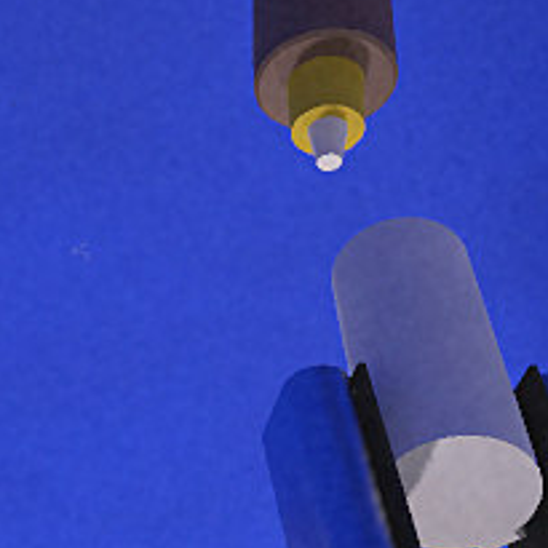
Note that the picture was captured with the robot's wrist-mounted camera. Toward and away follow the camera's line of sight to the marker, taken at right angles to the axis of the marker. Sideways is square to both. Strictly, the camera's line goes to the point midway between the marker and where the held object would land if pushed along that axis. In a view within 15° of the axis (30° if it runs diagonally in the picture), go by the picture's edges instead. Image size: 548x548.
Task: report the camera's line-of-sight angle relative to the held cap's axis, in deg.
35

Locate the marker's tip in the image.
(329, 162)

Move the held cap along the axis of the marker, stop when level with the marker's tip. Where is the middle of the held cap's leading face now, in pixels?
(384, 107)

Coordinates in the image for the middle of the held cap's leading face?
(398, 270)

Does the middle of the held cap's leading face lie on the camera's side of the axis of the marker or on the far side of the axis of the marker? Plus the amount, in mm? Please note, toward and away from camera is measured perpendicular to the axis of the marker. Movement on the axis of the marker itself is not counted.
8.0 mm to the camera's side

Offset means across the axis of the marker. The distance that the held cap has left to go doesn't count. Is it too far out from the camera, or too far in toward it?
Too far in toward the camera, 8.0 mm.

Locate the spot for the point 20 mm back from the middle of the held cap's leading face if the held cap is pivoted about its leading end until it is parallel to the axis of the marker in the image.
(411, 420)

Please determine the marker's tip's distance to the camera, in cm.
19.7 cm

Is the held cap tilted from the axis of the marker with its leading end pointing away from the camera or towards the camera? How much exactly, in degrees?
16 degrees away

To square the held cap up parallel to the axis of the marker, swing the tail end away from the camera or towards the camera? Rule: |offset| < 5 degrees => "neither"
Away

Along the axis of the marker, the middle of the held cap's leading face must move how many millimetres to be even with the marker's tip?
25.3 mm

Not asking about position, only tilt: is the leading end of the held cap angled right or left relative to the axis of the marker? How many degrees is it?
5 degrees left

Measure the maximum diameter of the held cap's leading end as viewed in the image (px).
139

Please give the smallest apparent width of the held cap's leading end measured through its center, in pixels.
104
